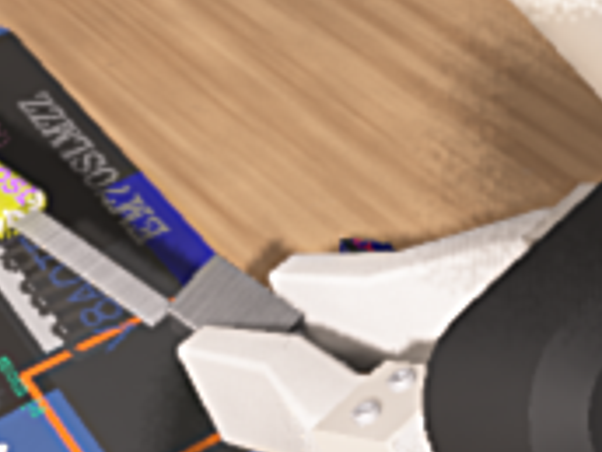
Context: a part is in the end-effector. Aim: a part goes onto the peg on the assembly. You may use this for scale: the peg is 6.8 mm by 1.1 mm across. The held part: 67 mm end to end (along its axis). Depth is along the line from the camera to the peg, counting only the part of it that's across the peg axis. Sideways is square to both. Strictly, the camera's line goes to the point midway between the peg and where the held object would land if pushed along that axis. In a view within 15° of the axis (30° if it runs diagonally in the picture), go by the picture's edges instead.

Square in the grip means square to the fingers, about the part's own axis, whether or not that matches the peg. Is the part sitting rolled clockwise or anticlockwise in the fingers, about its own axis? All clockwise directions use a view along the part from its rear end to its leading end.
Anticlockwise
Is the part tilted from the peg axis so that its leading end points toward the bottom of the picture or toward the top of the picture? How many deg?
Up, 1°
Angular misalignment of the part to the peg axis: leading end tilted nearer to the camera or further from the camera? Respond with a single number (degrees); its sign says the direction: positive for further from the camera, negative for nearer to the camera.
-8
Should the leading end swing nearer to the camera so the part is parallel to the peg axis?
No
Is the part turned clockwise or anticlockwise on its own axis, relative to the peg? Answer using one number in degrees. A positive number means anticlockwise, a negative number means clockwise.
15
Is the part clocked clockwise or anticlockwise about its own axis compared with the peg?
Anticlockwise
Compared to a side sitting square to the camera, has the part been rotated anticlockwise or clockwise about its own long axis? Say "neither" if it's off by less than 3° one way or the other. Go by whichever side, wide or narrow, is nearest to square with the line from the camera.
Clockwise
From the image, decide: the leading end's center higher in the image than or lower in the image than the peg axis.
Higher
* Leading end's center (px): (194, 291)
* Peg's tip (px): (164, 316)
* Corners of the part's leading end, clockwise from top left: (216, 251), (222, 274), (171, 330), (164, 308)
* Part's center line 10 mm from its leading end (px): (232, 318)
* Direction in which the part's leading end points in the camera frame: [-0.76, -0.49, 0.42]
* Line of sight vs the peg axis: 58°
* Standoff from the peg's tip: 1.0 mm
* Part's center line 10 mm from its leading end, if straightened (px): (230, 316)
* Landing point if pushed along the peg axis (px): (190, 288)
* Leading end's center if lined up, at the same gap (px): (167, 319)
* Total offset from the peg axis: 7.8 mm
